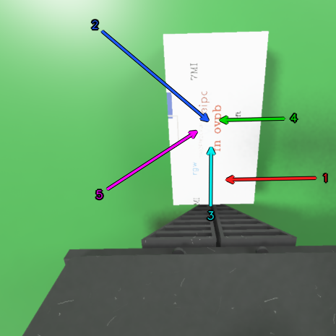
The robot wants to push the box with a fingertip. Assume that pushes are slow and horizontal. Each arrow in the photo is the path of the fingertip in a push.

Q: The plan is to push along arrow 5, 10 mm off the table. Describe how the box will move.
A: It slides, and turns counterclockwise by about 15° (seen from above).
